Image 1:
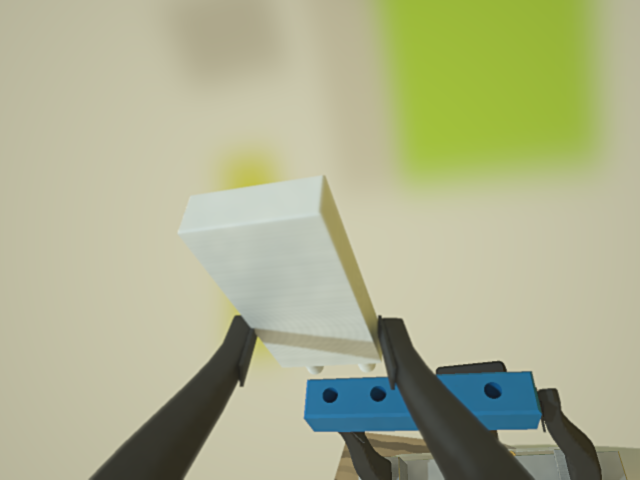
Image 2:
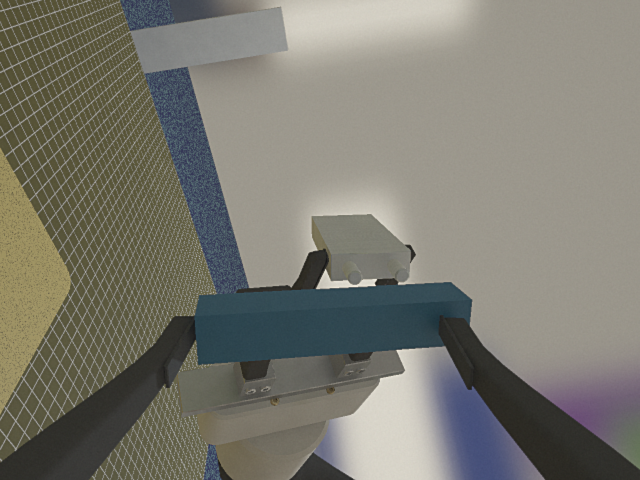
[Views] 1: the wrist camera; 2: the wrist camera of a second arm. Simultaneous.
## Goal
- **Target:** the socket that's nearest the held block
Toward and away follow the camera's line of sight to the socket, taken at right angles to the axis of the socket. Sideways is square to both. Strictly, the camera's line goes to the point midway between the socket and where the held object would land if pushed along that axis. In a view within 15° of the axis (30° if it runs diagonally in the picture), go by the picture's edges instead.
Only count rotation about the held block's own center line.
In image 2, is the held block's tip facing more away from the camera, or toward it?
Toward
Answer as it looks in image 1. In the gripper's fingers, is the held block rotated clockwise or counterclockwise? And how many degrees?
Clockwise, 4°
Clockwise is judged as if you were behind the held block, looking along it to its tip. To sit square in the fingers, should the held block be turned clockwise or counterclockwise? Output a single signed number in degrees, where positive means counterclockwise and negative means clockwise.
4
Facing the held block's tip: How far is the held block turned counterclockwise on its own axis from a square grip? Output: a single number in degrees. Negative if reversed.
4
